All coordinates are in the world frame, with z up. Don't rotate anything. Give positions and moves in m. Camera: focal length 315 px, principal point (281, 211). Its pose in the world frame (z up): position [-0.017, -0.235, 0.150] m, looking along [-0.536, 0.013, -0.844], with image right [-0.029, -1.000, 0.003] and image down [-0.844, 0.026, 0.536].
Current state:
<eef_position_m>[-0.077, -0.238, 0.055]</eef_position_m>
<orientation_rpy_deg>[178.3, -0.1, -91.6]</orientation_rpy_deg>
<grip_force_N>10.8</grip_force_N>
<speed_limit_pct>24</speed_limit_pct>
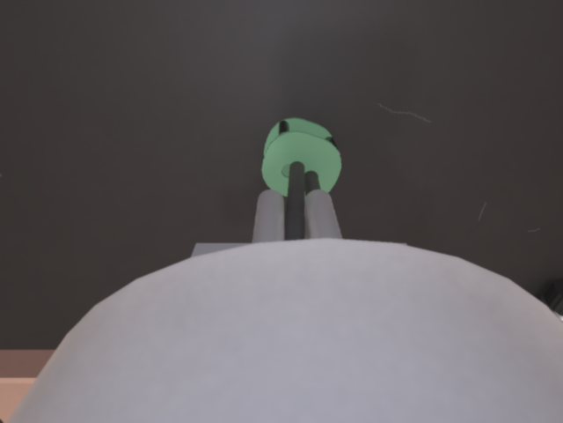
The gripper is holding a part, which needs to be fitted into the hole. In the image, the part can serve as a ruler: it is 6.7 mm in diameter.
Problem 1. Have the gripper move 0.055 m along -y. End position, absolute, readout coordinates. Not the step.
[-0.077, -0.293, 0.055]
